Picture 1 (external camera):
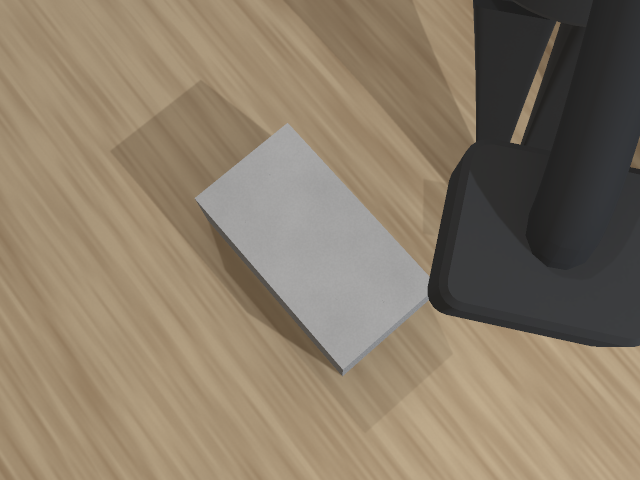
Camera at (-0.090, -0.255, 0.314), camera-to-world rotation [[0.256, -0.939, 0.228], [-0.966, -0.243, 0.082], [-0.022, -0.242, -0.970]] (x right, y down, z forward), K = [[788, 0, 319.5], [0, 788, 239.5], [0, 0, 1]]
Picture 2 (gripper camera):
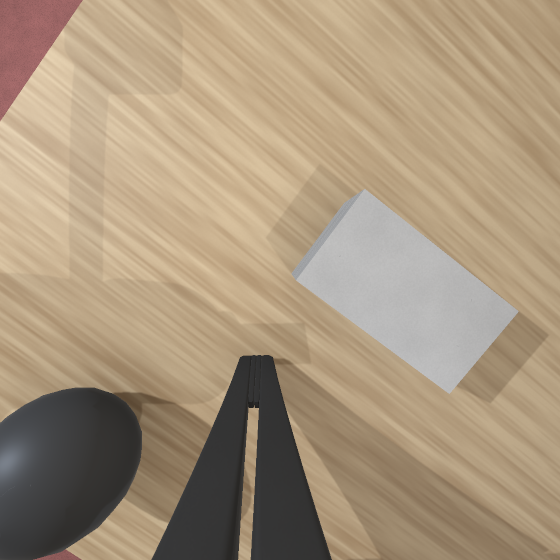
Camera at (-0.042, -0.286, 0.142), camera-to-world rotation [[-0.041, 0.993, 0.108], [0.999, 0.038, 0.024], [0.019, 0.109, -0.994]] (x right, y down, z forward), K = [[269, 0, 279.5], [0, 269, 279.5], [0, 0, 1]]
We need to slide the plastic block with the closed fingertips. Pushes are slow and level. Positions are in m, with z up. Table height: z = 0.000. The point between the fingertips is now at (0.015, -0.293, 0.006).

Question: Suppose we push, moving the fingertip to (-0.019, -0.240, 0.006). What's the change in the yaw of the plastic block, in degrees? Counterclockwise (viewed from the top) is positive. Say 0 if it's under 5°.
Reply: 0
